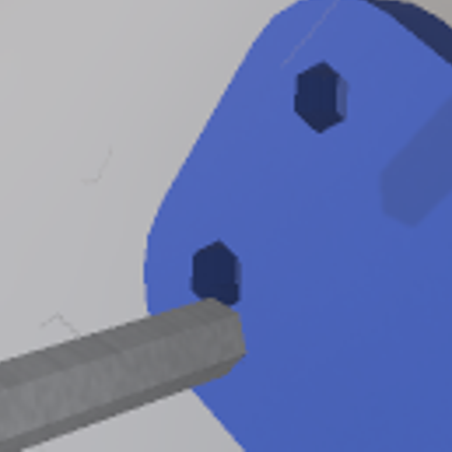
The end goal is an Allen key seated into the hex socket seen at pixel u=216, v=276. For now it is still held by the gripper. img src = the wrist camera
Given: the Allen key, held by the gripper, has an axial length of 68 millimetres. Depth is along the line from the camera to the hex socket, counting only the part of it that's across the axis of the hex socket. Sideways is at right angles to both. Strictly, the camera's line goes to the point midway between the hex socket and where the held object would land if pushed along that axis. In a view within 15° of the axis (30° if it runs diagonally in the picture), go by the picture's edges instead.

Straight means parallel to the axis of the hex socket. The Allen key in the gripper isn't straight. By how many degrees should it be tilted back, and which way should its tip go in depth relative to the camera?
4°, tip away from the camera

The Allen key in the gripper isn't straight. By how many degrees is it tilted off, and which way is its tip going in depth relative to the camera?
4°, tip toward the camera

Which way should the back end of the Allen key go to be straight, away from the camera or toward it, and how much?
Toward the camera, 4 degrees.

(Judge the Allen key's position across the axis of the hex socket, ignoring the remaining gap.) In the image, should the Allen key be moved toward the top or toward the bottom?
Top

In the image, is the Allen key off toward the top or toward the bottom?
Bottom

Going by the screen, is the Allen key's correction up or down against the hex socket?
The correction is up on the screen.

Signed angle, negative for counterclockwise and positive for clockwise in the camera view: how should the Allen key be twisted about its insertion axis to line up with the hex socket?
17°

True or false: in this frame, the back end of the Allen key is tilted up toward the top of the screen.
False

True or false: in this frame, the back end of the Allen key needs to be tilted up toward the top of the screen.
True

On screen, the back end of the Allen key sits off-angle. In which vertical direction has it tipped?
Down

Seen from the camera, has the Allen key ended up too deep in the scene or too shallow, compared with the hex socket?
Too shallow

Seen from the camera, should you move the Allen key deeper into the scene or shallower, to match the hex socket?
Deeper

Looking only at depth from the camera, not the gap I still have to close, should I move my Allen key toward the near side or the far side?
Toward the far side.
